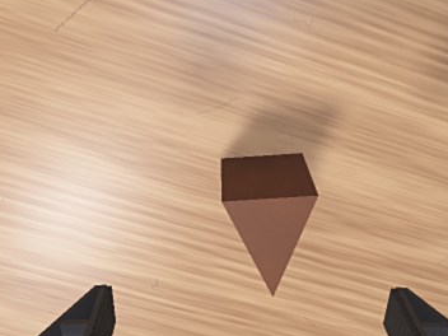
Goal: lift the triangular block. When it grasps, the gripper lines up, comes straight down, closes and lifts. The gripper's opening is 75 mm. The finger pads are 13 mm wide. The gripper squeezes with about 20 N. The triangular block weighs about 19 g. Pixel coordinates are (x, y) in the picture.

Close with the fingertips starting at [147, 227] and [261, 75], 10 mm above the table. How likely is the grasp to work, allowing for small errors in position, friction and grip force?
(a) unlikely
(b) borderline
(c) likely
a
